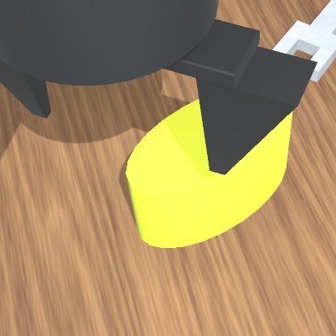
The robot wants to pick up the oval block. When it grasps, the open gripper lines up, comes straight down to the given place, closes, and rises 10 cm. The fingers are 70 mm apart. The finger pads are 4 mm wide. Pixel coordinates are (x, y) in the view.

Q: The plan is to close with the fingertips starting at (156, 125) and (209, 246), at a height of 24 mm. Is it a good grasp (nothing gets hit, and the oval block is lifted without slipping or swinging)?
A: Yes.
